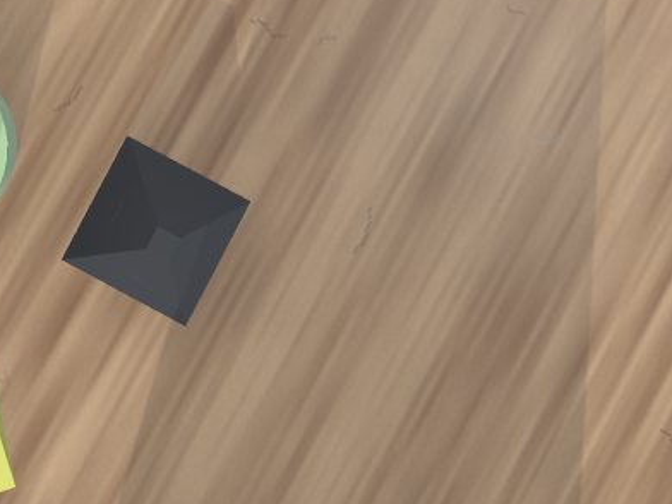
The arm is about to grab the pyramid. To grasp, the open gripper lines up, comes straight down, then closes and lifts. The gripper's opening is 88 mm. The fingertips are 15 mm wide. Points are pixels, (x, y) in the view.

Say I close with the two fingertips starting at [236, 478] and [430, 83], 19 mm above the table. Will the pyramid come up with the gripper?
No.
